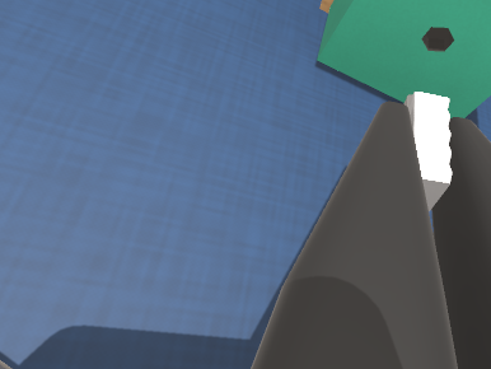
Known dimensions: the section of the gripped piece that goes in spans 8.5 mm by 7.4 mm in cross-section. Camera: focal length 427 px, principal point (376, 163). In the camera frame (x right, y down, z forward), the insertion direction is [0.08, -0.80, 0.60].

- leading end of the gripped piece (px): (419, 103)
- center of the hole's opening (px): (437, 39)
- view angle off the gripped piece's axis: 49.2°
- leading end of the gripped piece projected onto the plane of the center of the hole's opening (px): (421, 42)
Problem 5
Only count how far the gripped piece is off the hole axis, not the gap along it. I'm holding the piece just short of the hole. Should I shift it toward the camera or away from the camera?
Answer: I should shift it toward the camera.
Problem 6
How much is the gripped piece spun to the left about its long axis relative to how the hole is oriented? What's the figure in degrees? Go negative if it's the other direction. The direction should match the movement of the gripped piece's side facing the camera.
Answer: 17.2
